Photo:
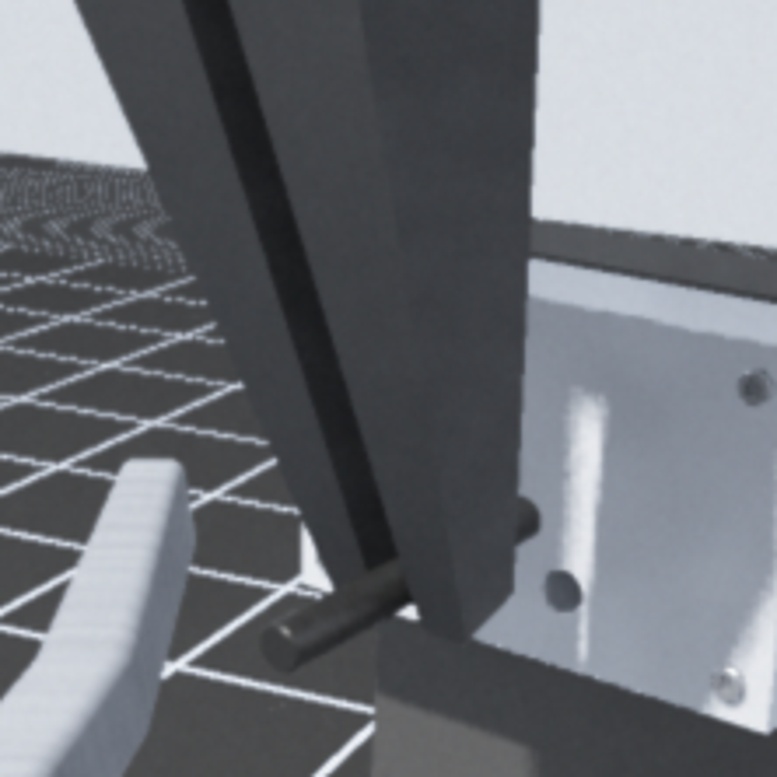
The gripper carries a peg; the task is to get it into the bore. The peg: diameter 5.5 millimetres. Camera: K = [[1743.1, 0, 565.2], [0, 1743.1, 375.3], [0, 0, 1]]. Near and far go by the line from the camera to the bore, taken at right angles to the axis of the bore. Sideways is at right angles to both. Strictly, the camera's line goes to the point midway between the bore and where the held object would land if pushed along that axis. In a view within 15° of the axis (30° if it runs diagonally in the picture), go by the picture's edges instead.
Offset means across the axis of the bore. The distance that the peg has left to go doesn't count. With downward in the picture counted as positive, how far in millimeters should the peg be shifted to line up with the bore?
+10.6 mm
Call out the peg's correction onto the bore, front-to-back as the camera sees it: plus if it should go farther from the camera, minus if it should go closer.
+7.5 mm
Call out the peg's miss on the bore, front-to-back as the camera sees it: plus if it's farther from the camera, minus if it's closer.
-7.5 mm
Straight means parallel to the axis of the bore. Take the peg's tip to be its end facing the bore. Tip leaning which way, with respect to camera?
Toward the camera.
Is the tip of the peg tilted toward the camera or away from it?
toward
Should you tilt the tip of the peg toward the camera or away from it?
away
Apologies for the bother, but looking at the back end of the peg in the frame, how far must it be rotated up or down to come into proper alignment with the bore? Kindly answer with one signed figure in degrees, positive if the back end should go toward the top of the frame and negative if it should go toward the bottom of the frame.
+2.2°
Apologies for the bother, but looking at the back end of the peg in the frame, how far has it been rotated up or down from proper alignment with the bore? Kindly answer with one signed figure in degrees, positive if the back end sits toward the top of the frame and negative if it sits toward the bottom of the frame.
-2.2°
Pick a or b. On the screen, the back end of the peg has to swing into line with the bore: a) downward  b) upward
b
